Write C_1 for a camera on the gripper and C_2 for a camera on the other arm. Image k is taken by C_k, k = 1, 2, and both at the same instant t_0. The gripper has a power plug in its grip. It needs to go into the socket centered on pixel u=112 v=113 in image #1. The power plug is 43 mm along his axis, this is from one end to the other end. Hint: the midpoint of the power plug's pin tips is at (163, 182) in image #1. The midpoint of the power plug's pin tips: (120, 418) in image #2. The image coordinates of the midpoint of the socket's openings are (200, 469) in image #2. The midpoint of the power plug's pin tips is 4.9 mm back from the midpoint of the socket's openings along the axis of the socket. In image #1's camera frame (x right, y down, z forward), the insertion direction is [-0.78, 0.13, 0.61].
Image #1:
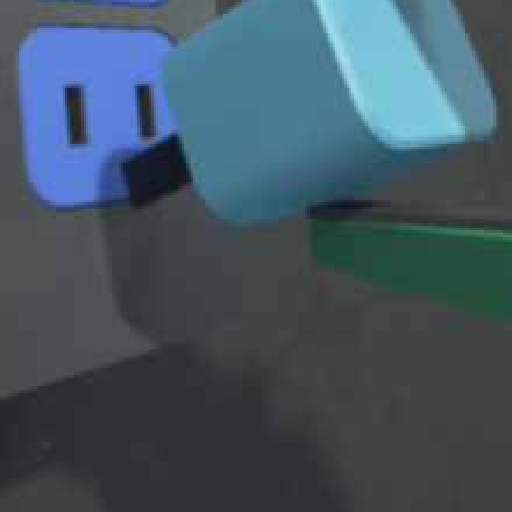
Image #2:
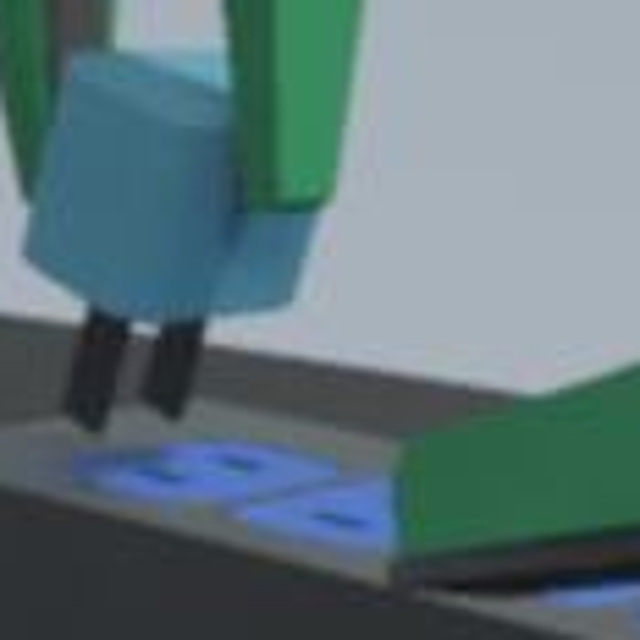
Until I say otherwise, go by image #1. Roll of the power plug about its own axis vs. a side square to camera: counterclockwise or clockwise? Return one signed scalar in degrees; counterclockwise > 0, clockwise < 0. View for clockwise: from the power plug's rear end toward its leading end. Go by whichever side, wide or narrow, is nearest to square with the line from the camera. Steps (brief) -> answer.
Across its leading end, its midline runs from (156, 160) to (170, 204)
Square to the camera, that would run from (152, 161) to (174, 202)
So it's rolled about 15° clockwise
=> -15
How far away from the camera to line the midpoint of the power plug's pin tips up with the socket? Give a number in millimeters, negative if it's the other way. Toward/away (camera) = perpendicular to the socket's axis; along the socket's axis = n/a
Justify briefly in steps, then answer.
Image #1: leading end at (163, 182), socket at (112, 113)
Image #2: leading end at (120, 418), socket at (200, 469)
Let g be the gap along the axis, d the offset away from image #1's camera, and s the offset downward in image #1
s ≈ 10.1 mm
In image #1 it looks 5.4 mm out along the axis: 0.68 g + 0.74 d - 0.04 s = 5.4
In image #2 it looks 5.7 mm out along the axis: 0.98 g - 0.15 d + 0.14 s = 5.7
Solving: g = 4.9 mm, d = 3.4 mm
=> -3.4
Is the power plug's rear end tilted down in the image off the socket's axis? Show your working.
Leading end at (163, 182)
30 mm back along its center line: (328, 93)
If it were straight, that would be at (346, 166)
The difference has a component of 75.4 px up in the image
At about 8.53 px/mm, that's 75.4 / 8.53 = 8.8 mm
Its rear end leans asin(8.8 / 30) = 17° that way, so its leading end points down in the image
=> No
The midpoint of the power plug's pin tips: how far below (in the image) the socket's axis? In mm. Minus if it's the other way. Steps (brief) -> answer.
Leading end at (163, 182), socket at (112, 113)
Gap along the axis ≈ 4.9 mm
Pushed straight in, it lands at (138, 184)
Its miss has a component of 73.3 px down in the image
Scale that way ≈ 7.29 px/mm
Offset = 73.3 / 7.29 = 10.1 mm
=> 10.1
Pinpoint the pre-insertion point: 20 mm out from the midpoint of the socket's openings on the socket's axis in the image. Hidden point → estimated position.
(222, 97)
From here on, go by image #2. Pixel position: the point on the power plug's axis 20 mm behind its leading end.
(161, 265)
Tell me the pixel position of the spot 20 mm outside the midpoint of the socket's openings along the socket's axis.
(207, 301)
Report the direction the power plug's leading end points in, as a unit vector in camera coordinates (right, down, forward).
[-0.27, 0.82, 0.51]
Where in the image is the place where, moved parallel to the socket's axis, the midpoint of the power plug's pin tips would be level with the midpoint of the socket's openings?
(119, 458)
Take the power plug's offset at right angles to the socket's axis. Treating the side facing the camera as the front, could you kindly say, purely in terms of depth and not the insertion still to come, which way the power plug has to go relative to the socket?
Toward the front
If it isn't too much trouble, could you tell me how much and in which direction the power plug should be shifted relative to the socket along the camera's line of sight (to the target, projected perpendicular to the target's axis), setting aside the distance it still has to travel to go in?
4.6 mm toward the camera
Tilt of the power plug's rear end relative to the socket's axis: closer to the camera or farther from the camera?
Closer
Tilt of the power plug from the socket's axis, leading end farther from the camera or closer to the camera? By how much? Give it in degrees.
12 degrees farther
